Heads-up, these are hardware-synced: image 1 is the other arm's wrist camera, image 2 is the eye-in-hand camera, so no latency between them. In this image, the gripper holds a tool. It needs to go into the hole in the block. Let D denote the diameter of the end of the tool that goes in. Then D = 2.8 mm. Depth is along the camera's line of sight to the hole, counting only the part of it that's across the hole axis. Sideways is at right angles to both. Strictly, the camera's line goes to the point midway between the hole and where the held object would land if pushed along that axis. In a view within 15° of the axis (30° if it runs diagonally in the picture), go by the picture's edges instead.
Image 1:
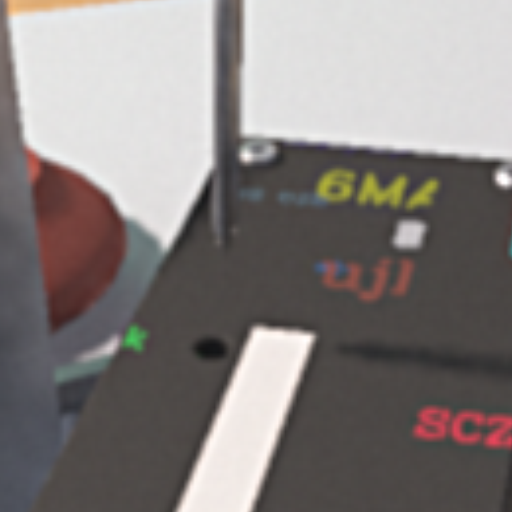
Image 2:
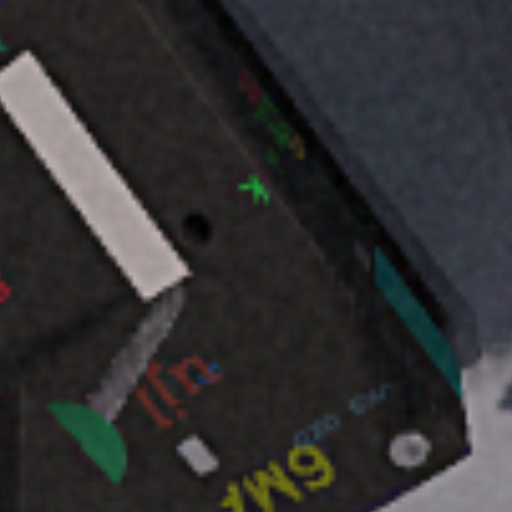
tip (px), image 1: (225, 251)
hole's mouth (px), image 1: (212, 347)
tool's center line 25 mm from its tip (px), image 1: (228, 37)
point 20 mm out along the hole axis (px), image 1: (197, 187)
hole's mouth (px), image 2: (195, 230)
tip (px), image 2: (181, 283)
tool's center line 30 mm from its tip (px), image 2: (101, 407)
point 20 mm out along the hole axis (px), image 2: (167, 287)
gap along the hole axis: 11 mm
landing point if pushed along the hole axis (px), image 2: (195, 252)
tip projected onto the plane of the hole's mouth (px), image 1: (232, 335)
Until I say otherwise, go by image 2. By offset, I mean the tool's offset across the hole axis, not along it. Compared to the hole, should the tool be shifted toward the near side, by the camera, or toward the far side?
Toward the near side, 2 mm.
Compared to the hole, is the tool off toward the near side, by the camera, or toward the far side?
Toward the far side, 2 mm.
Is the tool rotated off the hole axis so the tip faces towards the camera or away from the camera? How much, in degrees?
towards, 4 deg
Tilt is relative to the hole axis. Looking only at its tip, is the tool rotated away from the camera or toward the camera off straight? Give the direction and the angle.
Toward the camera, 4°
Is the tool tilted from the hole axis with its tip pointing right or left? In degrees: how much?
right, 3 deg
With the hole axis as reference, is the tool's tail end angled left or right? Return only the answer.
left
